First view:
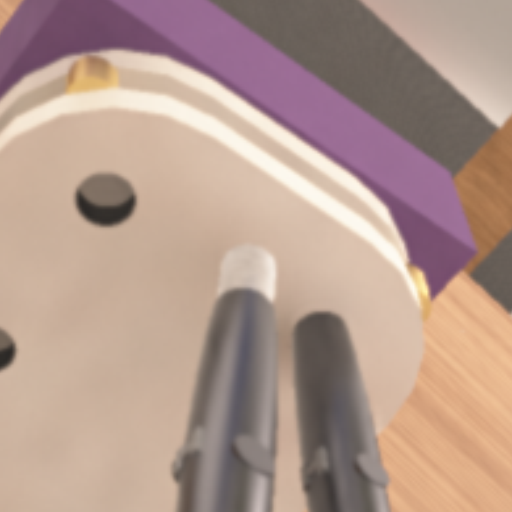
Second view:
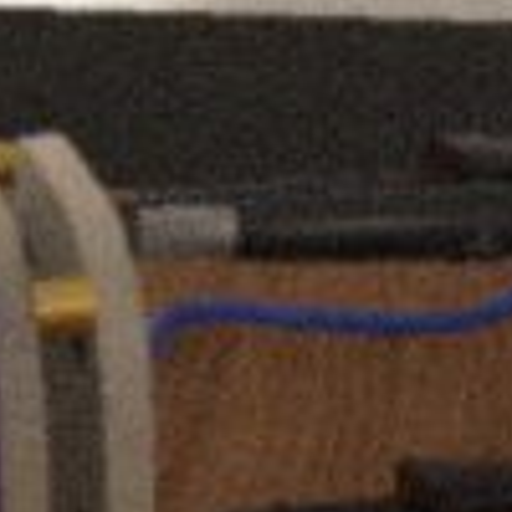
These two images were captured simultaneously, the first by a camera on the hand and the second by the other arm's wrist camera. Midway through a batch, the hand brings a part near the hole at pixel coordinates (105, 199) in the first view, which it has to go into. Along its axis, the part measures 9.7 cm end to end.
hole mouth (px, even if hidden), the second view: (122, 335)
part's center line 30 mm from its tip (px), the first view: (230, 445)
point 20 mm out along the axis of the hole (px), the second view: (328, 313)
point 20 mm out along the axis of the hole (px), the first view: (98, 310)
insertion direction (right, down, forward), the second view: [-0.98, 0.11, -0.16]
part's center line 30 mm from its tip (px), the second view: (432, 224)
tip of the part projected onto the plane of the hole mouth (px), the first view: (246, 241)
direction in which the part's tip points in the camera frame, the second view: [-1.00, 0.04, -0.07]
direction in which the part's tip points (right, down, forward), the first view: [0.02, -0.49, 0.87]
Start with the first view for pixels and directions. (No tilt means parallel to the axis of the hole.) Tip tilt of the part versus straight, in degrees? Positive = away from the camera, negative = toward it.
+3°
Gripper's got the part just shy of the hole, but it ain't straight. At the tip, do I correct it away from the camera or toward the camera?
Toward
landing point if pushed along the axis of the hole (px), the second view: (89, 240)
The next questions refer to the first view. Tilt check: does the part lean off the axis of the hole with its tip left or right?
right
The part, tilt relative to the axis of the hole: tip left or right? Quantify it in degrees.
right, 6°
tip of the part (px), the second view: (138, 235)
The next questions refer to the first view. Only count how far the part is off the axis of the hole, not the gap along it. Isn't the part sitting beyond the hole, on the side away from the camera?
Yes
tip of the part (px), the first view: (248, 267)
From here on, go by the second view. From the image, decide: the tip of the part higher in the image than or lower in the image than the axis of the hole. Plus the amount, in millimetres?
higher, 9.4 mm
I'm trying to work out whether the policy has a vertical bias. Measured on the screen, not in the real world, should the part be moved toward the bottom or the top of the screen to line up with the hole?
Bottom
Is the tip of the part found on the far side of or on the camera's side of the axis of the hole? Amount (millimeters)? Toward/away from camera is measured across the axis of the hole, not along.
far side, 10.9 mm
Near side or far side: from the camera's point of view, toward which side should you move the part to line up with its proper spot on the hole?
Near side
